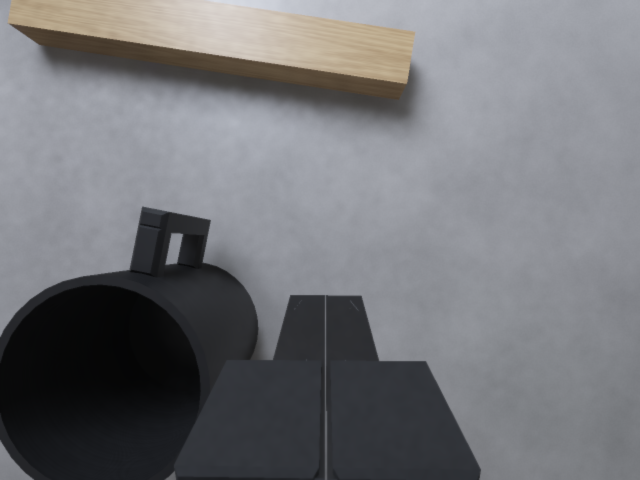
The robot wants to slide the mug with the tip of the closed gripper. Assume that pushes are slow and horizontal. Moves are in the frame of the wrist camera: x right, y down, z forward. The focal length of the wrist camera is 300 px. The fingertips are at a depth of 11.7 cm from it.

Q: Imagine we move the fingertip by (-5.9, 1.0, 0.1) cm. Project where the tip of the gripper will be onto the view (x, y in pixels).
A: (175, 341)

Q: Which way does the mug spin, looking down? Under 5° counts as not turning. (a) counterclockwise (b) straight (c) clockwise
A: b

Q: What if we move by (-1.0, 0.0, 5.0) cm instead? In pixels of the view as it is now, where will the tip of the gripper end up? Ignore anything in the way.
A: (305, 293)

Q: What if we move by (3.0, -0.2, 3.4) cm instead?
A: (384, 296)

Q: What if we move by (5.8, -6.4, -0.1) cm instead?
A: (475, 152)

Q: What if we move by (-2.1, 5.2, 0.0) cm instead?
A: (272, 451)

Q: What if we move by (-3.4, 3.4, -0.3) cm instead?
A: (236, 409)

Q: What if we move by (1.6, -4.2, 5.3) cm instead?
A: (351, 218)

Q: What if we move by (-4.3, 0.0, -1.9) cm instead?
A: (194, 332)

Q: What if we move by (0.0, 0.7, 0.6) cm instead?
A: (325, 329)
